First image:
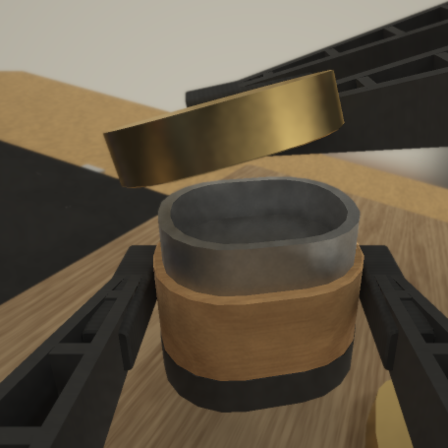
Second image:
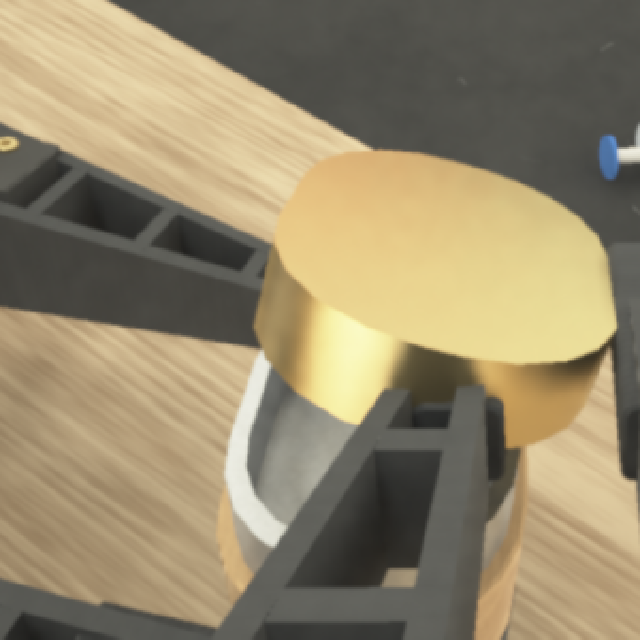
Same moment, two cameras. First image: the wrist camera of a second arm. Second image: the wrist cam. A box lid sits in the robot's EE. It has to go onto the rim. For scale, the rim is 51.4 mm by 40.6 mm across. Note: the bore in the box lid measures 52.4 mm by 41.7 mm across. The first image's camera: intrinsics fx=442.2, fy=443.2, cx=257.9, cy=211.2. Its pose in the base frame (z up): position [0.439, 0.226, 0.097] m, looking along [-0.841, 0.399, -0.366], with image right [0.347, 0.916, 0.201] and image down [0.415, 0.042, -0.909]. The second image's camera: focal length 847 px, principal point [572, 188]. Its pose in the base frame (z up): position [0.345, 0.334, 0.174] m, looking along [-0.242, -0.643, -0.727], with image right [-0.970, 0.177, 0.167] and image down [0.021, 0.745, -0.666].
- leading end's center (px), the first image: [232, 150]
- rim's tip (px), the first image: [258, 207]
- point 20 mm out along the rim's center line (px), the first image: [259, 131]
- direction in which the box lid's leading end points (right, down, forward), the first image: [0.25, 0.93, 0.28]
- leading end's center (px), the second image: [434, 314]
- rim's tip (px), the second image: [384, 404]
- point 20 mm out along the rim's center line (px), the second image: [384, 306]
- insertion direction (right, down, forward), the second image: [-0.13, 0.81, 0.58]
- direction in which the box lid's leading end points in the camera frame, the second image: [-0.32, 0.88, 0.34]
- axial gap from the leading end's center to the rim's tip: 13.4 mm
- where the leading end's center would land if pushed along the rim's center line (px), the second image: [431, 376]
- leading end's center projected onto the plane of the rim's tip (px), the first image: [233, 198]
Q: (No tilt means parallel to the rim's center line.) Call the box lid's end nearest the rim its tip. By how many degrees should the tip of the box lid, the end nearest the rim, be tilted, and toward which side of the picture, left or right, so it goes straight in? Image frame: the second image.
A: 13° to the right
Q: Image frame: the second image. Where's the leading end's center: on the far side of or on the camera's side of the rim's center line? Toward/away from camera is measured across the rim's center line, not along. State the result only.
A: far side
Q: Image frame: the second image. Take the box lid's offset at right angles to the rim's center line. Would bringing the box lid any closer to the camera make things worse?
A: No
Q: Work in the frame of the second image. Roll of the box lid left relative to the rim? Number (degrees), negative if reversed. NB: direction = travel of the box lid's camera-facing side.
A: 2
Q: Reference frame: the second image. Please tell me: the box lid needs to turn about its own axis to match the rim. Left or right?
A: right
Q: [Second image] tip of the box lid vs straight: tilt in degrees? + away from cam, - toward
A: -12°
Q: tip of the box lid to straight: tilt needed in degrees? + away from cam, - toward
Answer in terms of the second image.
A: +12°
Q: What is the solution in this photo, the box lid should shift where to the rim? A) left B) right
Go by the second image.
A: A
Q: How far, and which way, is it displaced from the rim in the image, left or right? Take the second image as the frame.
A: 6.9 mm right
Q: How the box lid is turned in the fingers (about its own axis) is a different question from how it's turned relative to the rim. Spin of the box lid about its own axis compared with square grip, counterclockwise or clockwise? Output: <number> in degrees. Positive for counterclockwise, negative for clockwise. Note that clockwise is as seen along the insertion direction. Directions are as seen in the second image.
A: 3
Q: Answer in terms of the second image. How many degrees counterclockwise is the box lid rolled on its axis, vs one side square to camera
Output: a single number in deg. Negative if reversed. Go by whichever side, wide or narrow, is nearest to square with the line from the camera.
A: 4
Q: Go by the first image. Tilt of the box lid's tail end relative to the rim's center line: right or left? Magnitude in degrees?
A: left, 15°
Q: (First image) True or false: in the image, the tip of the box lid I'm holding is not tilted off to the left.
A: True
